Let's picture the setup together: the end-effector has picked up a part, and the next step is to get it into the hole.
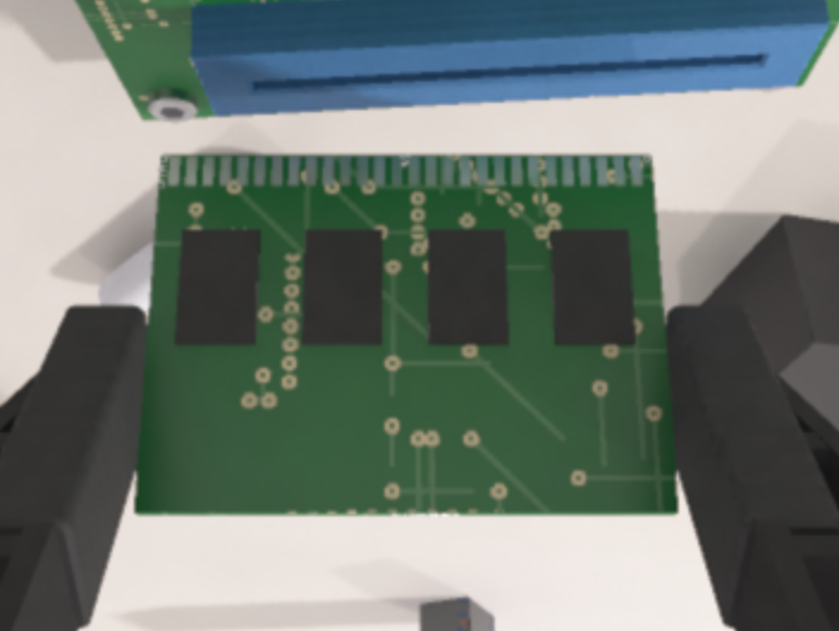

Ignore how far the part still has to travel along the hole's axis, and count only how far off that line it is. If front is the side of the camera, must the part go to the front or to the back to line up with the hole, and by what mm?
To the front, 5.7 mm.
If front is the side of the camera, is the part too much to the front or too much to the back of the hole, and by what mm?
Too much to the back, 5.7 mm.
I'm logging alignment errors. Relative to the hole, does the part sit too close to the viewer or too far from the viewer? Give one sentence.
It sits too far from the viewer.
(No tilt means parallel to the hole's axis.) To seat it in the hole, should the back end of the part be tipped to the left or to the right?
right
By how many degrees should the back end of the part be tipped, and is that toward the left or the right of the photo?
2°, toward the right.
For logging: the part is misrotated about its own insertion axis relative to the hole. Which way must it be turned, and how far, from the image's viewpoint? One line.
counterclockwise 2 degrees
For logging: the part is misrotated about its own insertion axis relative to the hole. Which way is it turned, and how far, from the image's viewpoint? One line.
clockwise 2 degrees
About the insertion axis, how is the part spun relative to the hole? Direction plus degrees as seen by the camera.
CW 2°
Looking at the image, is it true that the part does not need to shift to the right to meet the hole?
No
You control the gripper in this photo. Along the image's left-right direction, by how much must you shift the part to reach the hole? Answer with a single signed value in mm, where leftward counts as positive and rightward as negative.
-12.0 mm
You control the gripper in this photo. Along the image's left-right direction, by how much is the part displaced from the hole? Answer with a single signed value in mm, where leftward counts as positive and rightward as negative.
+12.0 mm
